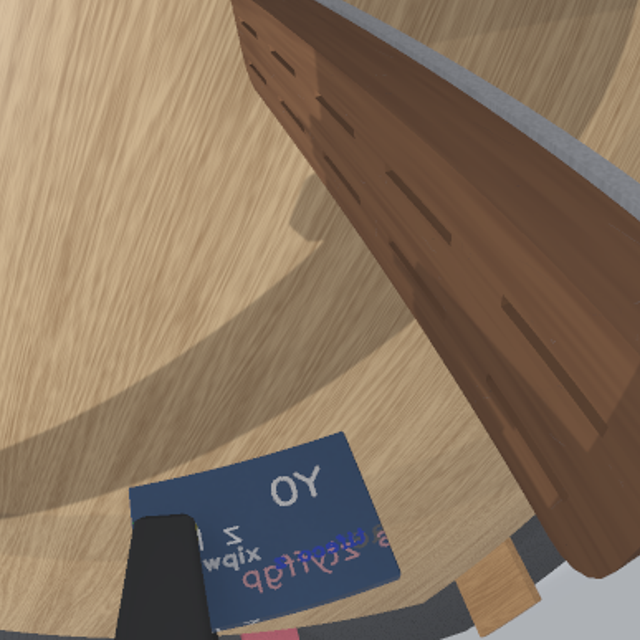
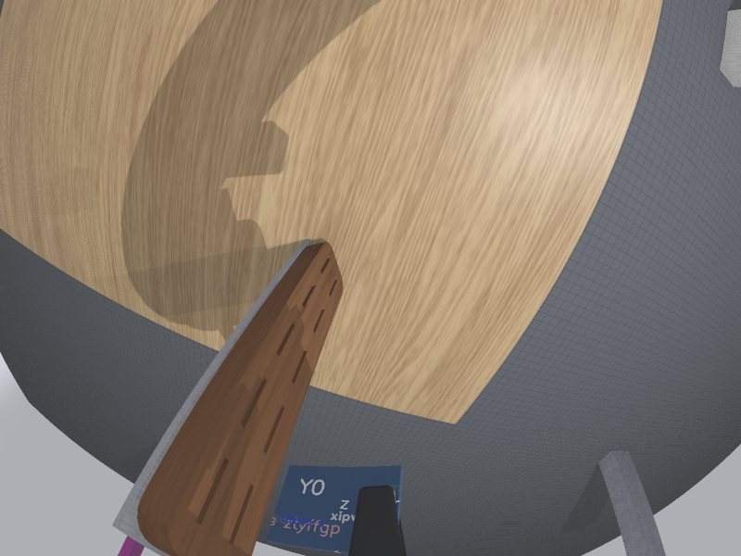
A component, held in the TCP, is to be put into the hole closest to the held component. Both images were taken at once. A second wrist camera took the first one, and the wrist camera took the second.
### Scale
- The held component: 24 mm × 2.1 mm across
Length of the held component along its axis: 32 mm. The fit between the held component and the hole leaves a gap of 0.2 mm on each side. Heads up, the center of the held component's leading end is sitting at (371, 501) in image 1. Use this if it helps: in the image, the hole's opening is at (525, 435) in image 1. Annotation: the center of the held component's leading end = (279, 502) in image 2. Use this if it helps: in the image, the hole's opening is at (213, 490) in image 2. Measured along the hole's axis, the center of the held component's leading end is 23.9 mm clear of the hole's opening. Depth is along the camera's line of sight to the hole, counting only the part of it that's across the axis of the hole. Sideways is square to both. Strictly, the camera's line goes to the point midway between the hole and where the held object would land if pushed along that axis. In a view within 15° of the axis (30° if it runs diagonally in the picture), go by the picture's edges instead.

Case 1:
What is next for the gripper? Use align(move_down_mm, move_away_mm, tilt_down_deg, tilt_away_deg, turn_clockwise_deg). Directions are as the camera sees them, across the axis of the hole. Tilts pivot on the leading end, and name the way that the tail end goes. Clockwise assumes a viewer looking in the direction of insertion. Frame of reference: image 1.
align(0.1, 0.0, 0, 0, 0)
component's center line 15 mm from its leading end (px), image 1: (262, 535)
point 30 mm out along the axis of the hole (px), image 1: (327, 516)
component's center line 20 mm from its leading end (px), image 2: (350, 508)
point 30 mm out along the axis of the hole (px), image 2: (299, 505)
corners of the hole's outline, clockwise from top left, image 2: (224, 457), (228, 461), (201, 525), (196, 521)
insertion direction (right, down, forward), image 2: [-0.96, 0.17, 0.20]
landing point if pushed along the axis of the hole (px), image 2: (213, 490)
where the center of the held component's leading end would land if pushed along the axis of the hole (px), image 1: (525, 434)
